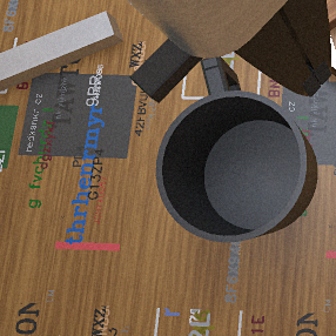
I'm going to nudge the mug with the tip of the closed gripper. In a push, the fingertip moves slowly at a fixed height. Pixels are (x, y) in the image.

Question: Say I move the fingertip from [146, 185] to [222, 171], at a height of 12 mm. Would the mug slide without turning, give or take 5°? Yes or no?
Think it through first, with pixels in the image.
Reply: In the image, it goes mostly right.
The center of mass is at [247, 161]. Projected to the push's height, it's at [254, 164].
The push's line passes through the center of mass.
Pushing right, through the center of mass, slides it with almost no turn.
Answer: Yes
